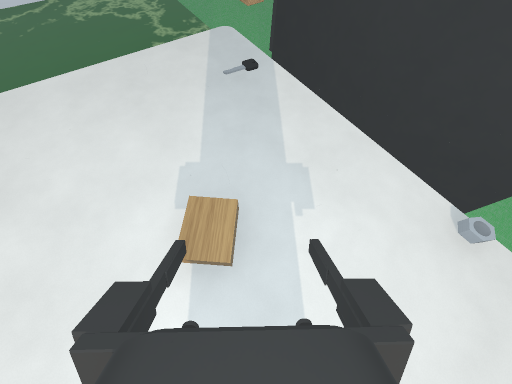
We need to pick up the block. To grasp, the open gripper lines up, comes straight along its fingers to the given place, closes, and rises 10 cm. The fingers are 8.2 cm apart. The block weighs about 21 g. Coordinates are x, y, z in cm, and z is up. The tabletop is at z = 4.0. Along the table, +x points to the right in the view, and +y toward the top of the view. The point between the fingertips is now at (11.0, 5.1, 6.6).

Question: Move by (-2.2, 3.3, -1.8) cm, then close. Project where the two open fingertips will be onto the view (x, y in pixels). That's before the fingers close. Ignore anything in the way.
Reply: (171, 208) and (271, 208)

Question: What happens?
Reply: It's held firmly, and lifts cleanly.
